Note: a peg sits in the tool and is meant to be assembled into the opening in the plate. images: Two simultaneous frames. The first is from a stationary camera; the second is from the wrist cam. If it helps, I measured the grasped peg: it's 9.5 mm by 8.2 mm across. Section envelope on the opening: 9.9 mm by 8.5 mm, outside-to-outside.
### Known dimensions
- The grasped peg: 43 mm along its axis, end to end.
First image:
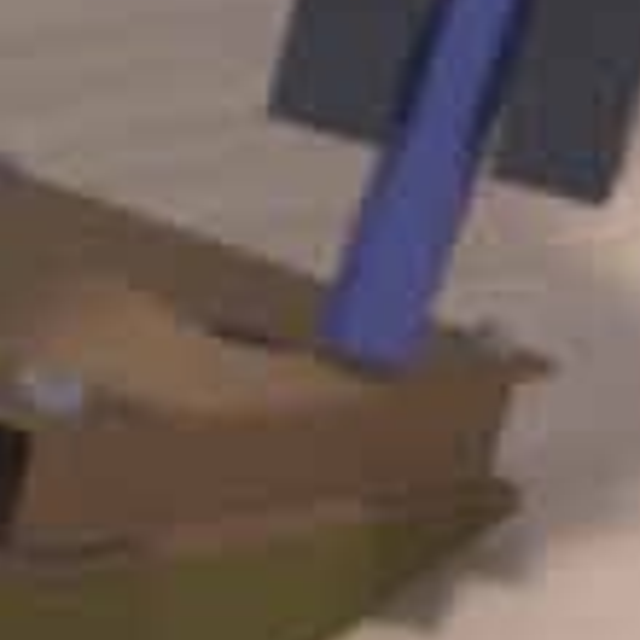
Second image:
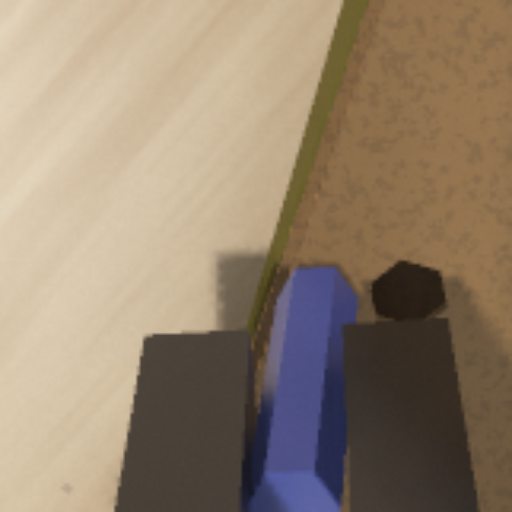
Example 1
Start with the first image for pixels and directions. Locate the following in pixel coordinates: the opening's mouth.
x=248, y=338
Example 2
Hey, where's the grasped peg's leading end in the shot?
x=364, y=349
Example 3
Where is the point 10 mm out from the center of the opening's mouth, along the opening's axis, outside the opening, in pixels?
x=276, y=233
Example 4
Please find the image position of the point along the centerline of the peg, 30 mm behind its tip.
x=472, y=37
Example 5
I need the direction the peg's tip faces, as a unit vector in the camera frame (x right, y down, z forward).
[-0.31, 0.90, 0.29]
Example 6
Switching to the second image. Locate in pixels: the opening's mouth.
x=408, y=296
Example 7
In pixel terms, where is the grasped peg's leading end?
x=317, y=298
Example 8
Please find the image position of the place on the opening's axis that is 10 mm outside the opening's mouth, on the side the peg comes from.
x=413, y=335
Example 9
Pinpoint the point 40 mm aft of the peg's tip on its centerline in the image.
x=294, y=492
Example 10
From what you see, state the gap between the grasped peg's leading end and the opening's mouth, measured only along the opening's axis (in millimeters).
2.1 mm
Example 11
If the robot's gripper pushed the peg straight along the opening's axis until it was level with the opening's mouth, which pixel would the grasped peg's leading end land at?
x=317, y=290
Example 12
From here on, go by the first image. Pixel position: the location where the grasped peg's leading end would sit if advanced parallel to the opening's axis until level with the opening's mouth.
x=358, y=371
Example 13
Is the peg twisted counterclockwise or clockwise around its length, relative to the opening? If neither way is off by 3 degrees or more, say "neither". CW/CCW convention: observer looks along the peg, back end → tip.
counterclockwise
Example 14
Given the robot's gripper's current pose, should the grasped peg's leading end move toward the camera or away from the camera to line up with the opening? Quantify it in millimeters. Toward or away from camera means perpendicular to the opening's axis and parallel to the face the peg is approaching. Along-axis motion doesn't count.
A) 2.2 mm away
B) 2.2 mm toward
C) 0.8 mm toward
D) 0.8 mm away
A
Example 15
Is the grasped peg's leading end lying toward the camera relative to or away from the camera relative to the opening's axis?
toward
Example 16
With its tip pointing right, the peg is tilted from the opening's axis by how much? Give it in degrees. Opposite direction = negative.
-4
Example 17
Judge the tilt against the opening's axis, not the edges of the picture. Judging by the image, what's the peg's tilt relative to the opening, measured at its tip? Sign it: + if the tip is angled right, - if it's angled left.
-4°
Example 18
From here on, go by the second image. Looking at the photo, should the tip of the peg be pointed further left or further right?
It should be pointed further left.
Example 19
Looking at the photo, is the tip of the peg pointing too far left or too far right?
It's pointing too far right.
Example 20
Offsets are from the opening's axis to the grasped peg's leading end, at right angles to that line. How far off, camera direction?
1.6 mm too close to the camera.
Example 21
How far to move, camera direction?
1.6 mm away from the camera.
